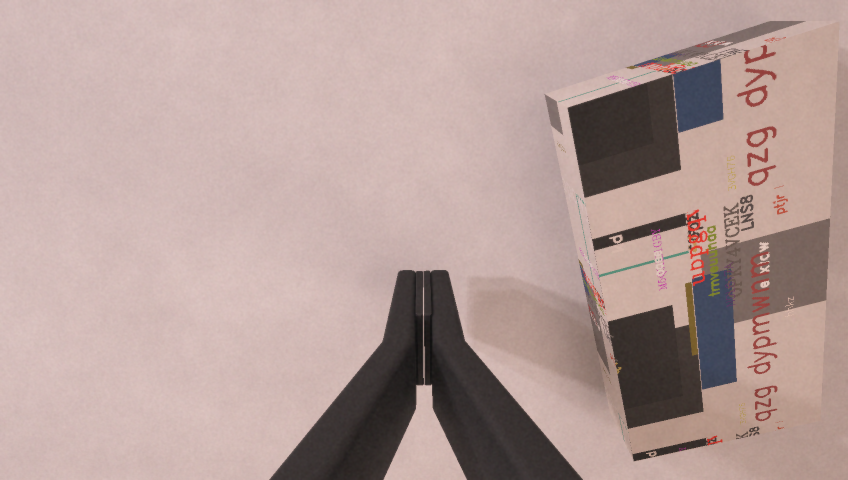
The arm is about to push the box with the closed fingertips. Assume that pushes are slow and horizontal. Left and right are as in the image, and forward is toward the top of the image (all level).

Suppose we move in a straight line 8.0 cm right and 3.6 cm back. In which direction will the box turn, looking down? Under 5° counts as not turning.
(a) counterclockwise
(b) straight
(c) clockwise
a
